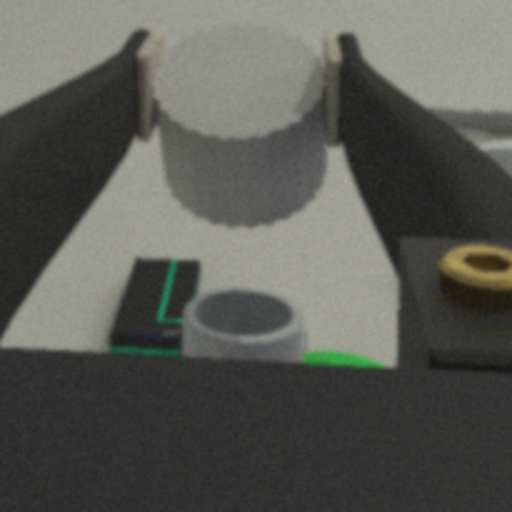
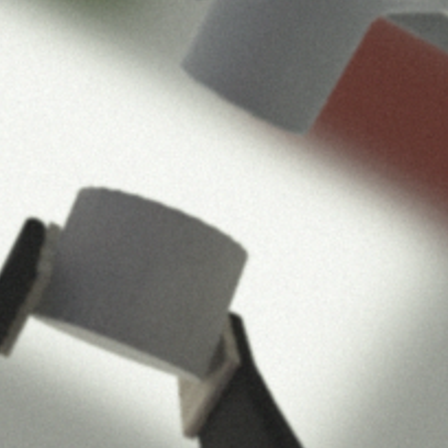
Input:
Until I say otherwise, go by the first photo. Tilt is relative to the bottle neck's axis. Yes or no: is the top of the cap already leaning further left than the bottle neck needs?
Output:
yes
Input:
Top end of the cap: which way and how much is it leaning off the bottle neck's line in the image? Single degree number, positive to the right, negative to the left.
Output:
-3.3°
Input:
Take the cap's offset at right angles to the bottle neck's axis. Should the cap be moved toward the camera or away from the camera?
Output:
toward the camera
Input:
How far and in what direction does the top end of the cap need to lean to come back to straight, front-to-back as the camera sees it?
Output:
27.7° away from the camera
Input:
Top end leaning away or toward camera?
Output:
toward
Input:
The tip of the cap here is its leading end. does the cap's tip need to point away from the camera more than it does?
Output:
no
